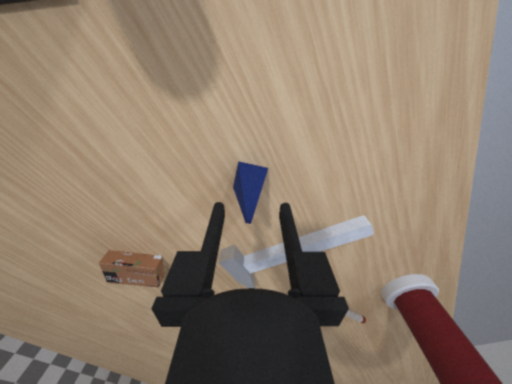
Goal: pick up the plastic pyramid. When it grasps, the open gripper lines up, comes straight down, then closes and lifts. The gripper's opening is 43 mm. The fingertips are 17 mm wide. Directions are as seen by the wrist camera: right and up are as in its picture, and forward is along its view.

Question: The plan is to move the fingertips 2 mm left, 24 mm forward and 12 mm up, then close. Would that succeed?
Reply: No
